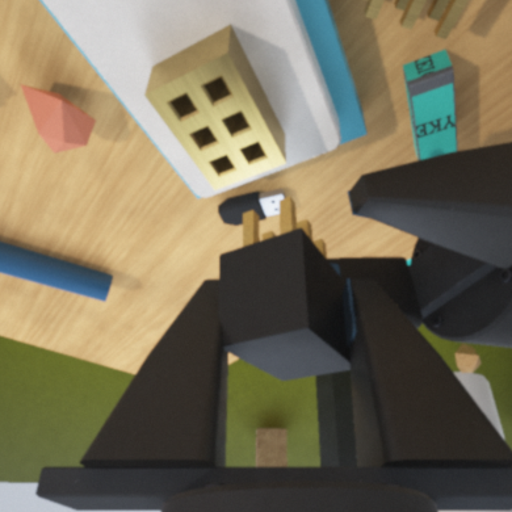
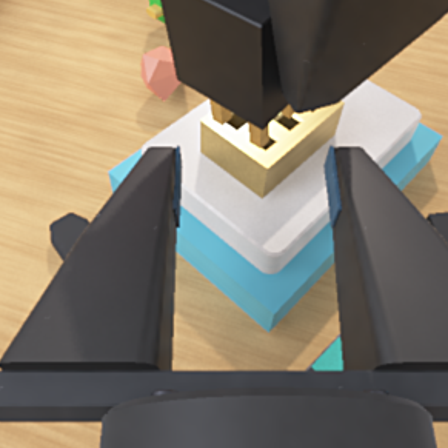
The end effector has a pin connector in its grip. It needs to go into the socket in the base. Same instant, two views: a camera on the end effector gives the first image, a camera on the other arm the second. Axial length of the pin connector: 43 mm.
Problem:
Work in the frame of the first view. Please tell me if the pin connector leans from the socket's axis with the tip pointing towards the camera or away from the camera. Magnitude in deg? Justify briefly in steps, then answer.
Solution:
Tip at (286, 229)
30 mm back along its center line: (291, 316)
If it were straight, that would be at (288, 309)
The difference has a component of 7.8 px away from the camera
At about 1.93 px/mm, that's 7.8 / 1.93 = 4.0 mm
Its tail end leans asin(4.0 / 30) = 8° that way, so its tip points towards the camera
Final answer: 8 degrees towards

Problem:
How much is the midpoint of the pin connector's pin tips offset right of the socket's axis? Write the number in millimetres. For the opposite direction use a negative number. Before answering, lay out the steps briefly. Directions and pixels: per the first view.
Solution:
Tip at (286, 229), socket at (220, 131)
Gap along the axis ≈ 28.3 mm
Pushed straight in, it lands at (285, 169)
Its miss has a component of 66.0 px right
Scale that way ≈ 2.99 px/mm
Offset = 66.0 / 2.99 = 22.1 mm
Final answer: 22.1

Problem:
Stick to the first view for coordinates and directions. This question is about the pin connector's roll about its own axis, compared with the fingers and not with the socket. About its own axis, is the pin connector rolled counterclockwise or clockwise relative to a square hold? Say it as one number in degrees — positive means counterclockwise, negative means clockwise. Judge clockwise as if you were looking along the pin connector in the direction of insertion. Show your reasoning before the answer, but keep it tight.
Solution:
Across its tip, its midline runs from (264, 236) to (309, 222)
Square in the fingers, that would run from (261, 229) to (311, 229)
So it's rolled about 29° counterclockwise
Final answer: 29

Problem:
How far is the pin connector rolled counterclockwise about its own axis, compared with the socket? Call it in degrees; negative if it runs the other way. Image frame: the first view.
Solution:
3

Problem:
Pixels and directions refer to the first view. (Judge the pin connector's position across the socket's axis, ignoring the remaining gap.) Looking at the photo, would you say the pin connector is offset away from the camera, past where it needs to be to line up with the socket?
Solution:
Yes
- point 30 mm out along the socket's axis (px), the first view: (213, 197)
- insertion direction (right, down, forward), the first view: [0.01, -0.85, 0.53]
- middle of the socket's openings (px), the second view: (274, 110)
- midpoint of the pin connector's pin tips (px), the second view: (269, 100)
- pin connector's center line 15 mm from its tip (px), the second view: (269, 56)
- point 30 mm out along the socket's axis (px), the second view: (286, 34)
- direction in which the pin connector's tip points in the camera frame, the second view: [0.08, 0.54, 0.84]
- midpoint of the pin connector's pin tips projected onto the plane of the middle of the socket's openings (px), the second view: (259, 169)
